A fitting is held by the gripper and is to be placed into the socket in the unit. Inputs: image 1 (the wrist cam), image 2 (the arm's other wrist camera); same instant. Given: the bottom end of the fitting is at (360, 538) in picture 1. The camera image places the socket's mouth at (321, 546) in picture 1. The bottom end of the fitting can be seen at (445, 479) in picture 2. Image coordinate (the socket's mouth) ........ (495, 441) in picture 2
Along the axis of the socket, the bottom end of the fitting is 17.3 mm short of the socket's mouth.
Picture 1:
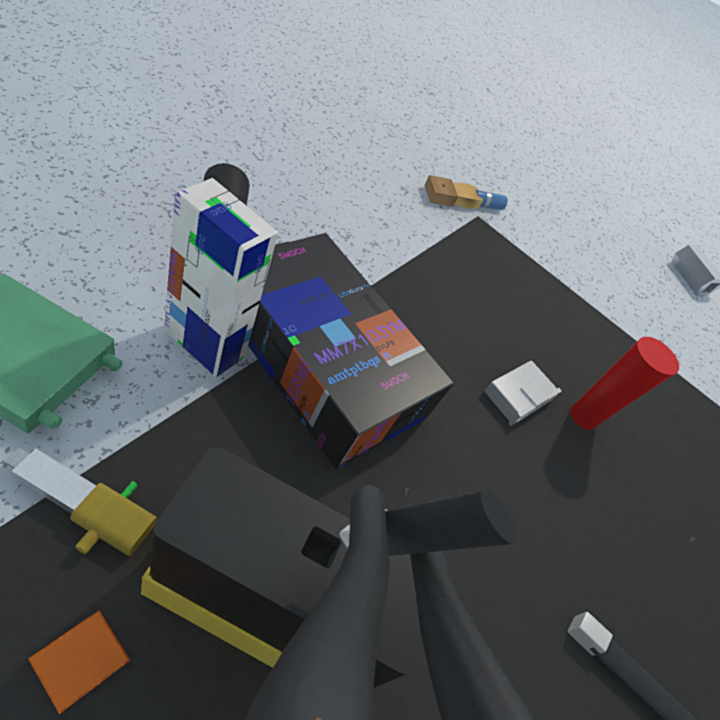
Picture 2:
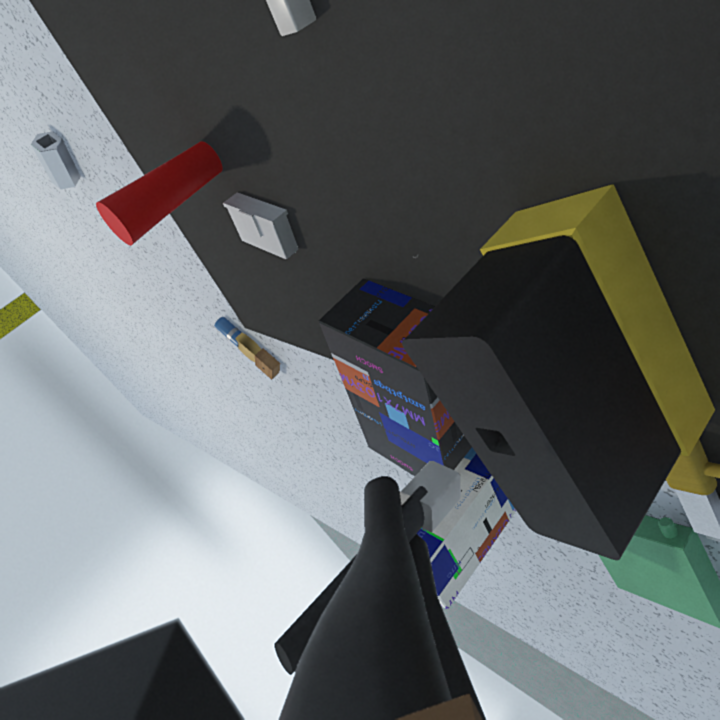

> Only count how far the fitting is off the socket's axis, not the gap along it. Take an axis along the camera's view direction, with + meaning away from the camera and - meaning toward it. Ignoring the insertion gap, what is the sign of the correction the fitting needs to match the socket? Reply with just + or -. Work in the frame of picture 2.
+

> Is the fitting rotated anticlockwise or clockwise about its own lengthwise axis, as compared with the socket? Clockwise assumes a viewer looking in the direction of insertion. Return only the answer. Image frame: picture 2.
clockwise

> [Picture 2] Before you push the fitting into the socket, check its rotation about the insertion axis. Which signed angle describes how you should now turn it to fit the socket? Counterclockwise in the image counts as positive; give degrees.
+25°

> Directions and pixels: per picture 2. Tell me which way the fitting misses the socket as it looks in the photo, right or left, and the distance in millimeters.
Left, 3.7 millimeters

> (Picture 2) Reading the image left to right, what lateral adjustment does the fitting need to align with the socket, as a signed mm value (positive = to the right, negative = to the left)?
+3.7 mm

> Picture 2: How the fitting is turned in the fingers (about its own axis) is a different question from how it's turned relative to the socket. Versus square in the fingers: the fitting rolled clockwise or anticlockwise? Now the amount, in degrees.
clockwise, 25°

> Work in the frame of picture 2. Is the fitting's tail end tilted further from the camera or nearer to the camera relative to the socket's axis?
nearer

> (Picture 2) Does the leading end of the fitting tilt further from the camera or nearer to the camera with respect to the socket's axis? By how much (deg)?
further, 16°

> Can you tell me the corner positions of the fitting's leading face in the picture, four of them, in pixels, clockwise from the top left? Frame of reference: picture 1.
(338, 533), (363, 514), (381, 542), (356, 562)

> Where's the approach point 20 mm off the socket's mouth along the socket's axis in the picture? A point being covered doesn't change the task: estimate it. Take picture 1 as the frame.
(344, 518)

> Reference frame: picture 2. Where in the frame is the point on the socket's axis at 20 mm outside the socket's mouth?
(448, 503)

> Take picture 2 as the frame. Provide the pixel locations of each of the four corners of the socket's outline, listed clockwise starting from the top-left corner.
(474, 427), (500, 431), (516, 456), (490, 451)

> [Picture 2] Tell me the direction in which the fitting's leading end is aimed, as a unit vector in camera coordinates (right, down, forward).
[0.64, -0.48, 0.61]

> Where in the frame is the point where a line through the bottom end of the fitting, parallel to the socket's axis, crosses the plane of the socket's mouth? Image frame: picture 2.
(487, 425)

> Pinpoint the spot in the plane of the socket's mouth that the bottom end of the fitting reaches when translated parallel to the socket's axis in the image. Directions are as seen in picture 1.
(339, 561)

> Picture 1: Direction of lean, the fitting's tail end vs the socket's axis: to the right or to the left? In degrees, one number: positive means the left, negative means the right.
-7

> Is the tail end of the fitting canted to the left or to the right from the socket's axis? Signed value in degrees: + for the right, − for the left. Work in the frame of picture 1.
7
